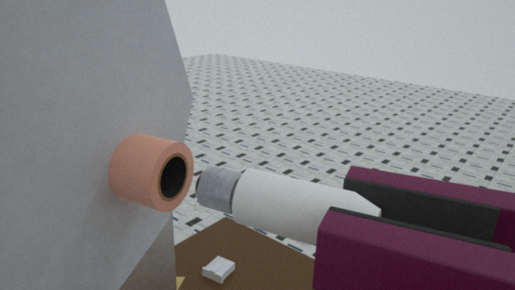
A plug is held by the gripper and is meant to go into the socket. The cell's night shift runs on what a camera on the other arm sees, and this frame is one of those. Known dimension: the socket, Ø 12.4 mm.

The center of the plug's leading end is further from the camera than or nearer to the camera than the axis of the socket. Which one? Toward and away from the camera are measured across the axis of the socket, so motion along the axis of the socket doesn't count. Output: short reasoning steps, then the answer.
Tip at (203, 184), socket at (173, 177)
Gap along the axis ≈ 7.4 mm
Pushed straight in, it lands at (182, 179)
Its miss has a component of 9.1 px further from the camera
Scale that way ≈ 1.87 px/mm
Offset = 9.1 / 1.87 = 4.9 mm
Answer: further
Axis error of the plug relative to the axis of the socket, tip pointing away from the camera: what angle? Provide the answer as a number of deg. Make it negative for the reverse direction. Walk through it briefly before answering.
If it were straight, the plug would be seen about 61° from end-on
It's seen about 61° from end-on
Its rear end leans 61 - 61 = 0°
Answer: 0
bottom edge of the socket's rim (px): (167, 198)
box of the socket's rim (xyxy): [160, 156, 186, 198]
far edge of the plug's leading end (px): (209, 186)
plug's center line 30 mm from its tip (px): (299, 209)
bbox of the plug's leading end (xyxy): [195, 170, 210, 198]
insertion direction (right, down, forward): [-0.90, -0.18, 0.39]
